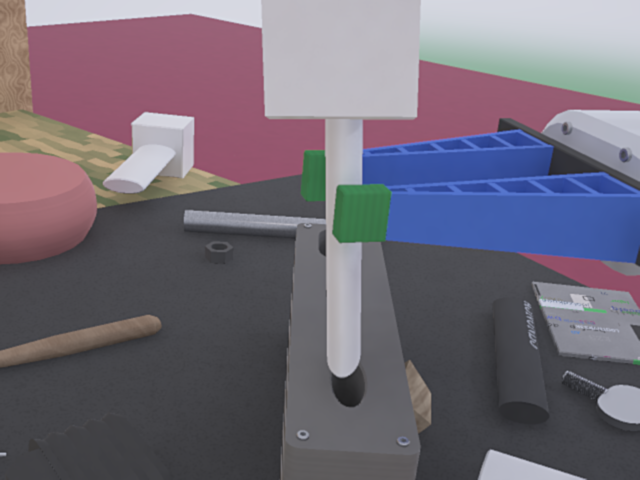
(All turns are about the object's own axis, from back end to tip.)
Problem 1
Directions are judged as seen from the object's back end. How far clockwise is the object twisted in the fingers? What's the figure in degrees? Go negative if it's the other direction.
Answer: +21

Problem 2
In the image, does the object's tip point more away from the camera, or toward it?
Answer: Away

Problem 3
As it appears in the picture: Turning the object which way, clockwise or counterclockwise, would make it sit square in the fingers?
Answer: Counterclockwise
